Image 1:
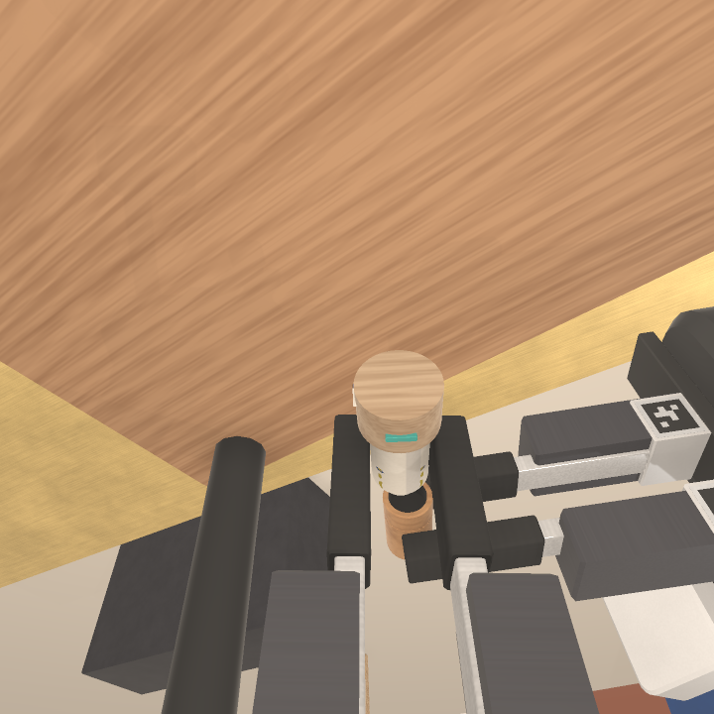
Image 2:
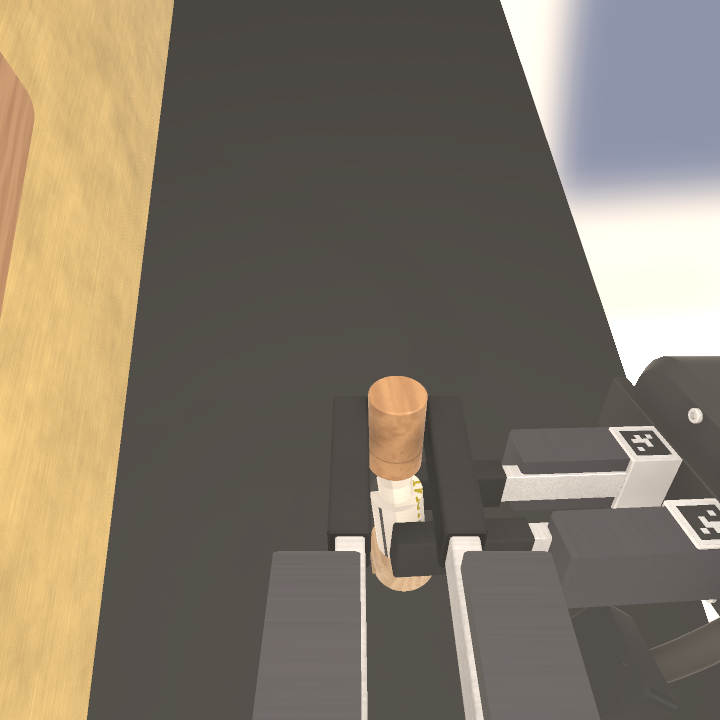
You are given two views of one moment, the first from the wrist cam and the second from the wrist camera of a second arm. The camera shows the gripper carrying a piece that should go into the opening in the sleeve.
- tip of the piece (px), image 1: [400, 480]
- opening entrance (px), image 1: [407, 495]
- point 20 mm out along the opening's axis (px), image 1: [405, 451]
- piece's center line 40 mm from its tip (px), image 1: [398, 389]
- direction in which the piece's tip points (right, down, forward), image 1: [0.07, 0.68, 0.73]
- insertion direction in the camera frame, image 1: [0.09, 0.75, 0.65]
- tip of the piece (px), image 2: [394, 476]
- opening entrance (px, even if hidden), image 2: [394, 460]
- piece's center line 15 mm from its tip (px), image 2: [398, 510]
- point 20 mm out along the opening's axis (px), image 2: [391, 507]
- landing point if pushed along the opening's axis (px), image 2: [395, 455]
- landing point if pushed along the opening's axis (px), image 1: [401, 498]

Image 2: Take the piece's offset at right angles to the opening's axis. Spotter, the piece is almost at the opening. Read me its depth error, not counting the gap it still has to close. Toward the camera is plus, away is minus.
-2.0 mm

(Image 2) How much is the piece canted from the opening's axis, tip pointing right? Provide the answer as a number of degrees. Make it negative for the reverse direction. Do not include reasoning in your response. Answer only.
-6

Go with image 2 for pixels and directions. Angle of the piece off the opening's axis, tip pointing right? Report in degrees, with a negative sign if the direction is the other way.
-6
